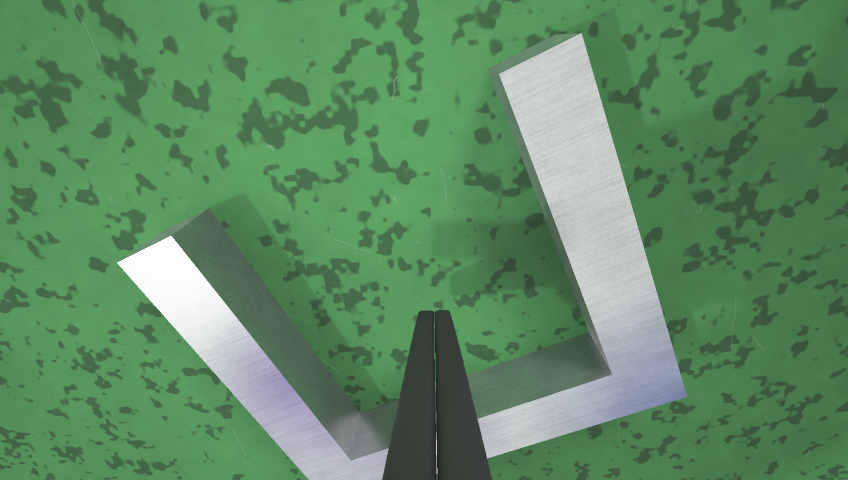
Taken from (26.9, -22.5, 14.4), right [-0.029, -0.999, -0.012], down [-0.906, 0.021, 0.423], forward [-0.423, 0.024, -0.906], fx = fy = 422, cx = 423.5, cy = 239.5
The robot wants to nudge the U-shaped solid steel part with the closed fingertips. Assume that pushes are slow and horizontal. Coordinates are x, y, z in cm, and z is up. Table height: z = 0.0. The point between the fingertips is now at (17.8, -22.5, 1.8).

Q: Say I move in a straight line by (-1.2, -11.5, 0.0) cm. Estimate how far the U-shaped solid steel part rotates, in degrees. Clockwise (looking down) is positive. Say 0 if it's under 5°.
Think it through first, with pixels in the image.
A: The push goes from (434, 320) to (749, 341).
In the image, it goes mostly right.
The center of mass is at (441, 345). Projected to the push's height, it's at (441, 355).
The push's line passes above the center of mass.
Pushing right, above the center of mass, turns it clockwise.
Answer: 10
